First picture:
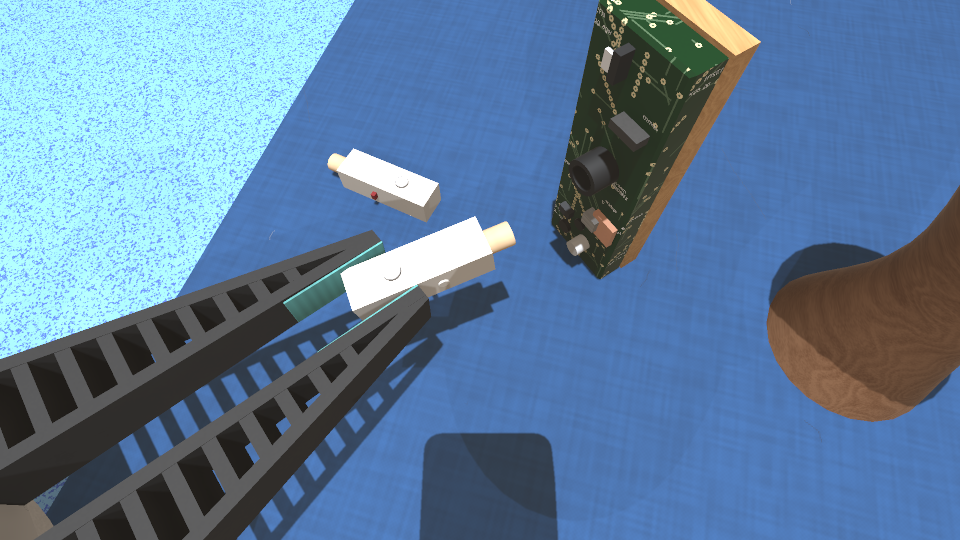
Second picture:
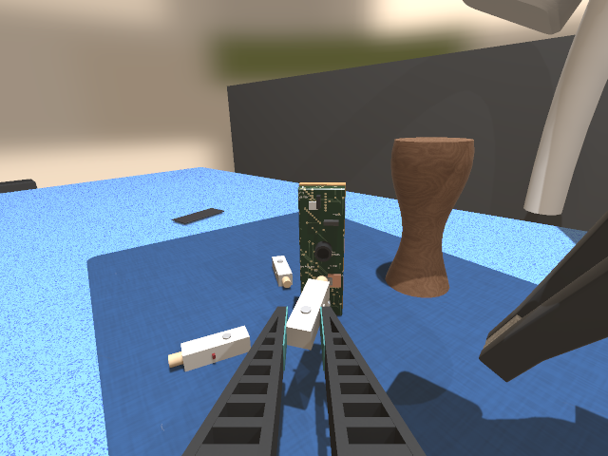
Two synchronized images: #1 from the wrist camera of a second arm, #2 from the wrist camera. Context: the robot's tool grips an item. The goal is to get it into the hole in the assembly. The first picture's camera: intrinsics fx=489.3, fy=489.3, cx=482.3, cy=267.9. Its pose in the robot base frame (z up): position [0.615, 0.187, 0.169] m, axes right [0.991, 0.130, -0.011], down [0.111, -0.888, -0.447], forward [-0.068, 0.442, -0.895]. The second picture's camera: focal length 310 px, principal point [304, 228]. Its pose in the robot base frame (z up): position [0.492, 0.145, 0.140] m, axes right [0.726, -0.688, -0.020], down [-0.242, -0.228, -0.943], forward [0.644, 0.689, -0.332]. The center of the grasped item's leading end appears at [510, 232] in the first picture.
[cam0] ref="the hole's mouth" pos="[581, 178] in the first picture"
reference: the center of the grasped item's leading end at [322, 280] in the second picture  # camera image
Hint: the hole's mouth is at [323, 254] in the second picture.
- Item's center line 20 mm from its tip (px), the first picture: [446, 259]
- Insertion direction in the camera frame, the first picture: [0.84, -0.49, 0.24]
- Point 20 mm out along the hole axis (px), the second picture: [321, 267]
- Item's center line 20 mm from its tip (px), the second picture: [313, 301]
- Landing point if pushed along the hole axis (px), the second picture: [324, 262]
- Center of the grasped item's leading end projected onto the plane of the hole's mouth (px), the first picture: [578, 193]
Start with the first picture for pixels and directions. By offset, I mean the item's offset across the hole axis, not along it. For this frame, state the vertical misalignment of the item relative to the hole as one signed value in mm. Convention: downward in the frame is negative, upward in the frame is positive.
-3.4 mm
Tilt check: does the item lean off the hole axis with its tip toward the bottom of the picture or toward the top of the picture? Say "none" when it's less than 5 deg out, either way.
Down
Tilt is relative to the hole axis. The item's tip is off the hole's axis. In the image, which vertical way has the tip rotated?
Down
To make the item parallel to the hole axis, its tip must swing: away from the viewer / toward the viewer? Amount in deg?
10 deg away
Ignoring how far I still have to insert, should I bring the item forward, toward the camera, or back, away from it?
I should bring it forward.
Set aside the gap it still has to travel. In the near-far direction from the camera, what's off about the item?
It's too far from the camera.
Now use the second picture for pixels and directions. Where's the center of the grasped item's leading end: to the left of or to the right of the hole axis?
Right
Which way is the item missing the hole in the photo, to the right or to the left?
It's missing it to the right.
